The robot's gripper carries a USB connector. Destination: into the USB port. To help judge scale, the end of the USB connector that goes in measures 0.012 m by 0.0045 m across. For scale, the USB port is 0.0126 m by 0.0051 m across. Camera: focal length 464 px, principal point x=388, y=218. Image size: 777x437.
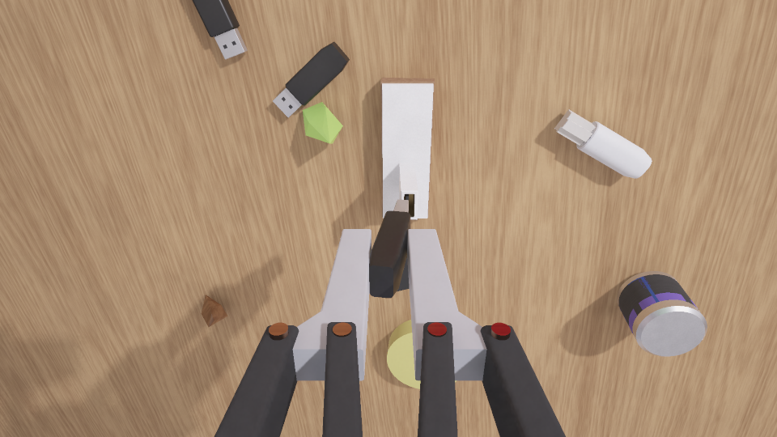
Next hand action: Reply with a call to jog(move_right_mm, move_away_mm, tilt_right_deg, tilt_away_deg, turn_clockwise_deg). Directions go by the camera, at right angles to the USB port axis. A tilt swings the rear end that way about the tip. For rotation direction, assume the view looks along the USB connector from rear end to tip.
jog(3.0, 16.5, 10, 1, 0)
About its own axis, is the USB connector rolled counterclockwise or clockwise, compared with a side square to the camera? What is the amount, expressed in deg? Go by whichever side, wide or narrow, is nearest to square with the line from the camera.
15° counterclockwise
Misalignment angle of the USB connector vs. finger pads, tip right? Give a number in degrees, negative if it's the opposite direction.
10
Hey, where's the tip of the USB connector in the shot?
x=402, y=213
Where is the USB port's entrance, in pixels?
x=409, y=205
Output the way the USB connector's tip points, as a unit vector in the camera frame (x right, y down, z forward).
[0.17, -0.47, 0.87]
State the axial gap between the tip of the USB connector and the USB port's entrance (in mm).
39.0
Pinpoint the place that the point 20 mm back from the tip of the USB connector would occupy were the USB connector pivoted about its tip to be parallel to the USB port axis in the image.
x=404, y=239
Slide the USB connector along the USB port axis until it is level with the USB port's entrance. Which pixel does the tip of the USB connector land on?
x=400, y=174
